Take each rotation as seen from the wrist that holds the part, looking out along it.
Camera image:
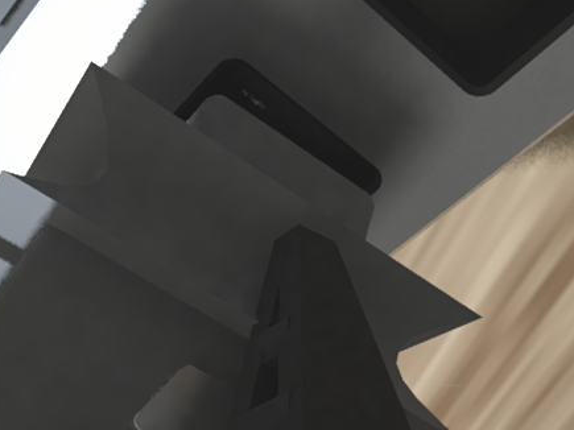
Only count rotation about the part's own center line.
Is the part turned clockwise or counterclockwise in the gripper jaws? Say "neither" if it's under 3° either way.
counterclockwise
